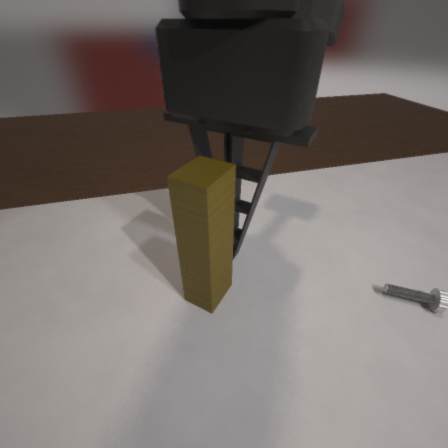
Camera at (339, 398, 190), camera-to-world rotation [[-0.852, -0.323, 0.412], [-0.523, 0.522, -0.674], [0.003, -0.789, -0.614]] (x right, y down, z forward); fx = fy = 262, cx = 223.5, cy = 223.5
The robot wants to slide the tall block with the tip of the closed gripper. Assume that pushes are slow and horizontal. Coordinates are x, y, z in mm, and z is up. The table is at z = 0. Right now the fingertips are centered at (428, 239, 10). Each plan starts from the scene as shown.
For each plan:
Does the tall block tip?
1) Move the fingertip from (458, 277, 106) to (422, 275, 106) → Yes.
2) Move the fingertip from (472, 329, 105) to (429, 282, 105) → Yes.
